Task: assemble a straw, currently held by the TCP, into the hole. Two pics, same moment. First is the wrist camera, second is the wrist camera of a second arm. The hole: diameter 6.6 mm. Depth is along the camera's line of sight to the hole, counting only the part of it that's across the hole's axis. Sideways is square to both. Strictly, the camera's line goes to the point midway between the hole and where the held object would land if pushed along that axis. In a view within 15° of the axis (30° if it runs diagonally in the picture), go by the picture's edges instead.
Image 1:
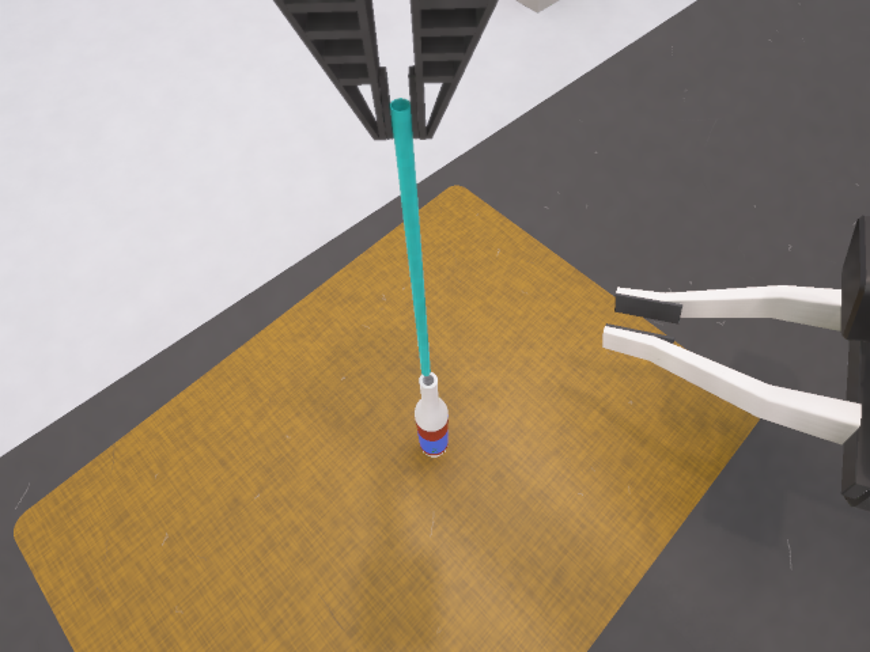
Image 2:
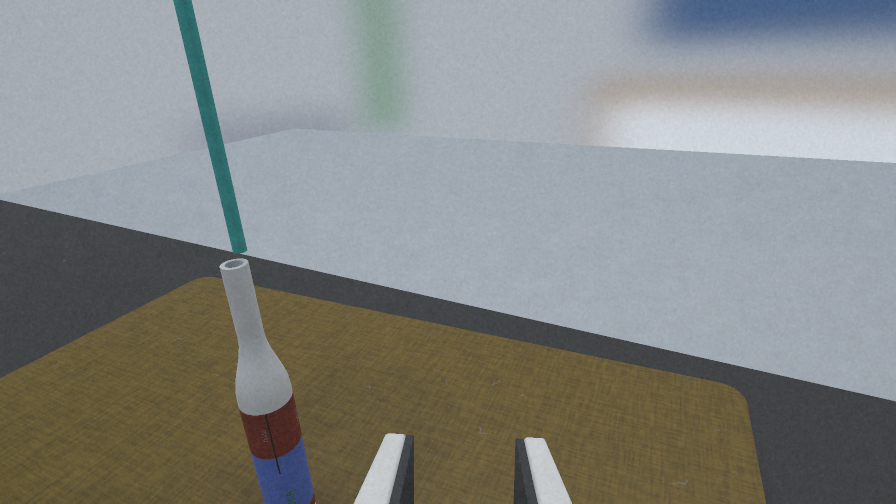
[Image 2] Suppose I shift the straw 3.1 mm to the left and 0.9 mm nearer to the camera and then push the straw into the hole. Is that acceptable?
Yes. It's already straight, so go ahead.
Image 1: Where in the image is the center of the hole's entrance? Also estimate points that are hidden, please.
(428, 380)
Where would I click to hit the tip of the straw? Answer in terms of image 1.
(426, 372)
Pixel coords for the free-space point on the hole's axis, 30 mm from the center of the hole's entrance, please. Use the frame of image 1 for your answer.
(426, 357)
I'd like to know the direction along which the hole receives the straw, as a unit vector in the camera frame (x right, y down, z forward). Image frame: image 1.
[0.02, 0.47, 0.88]
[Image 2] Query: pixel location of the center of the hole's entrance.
(234, 264)
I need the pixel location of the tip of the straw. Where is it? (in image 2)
(240, 251)
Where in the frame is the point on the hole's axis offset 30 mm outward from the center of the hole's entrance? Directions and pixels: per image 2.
(215, 185)
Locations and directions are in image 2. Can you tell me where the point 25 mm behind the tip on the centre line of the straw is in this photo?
(225, 186)
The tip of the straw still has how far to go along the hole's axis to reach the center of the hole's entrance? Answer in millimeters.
4.2 mm
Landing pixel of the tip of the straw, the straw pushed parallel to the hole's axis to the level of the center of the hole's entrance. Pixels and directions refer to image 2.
(242, 261)
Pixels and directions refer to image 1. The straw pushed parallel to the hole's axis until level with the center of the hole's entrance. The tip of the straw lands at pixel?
(426, 375)
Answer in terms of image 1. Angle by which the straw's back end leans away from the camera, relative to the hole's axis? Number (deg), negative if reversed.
0
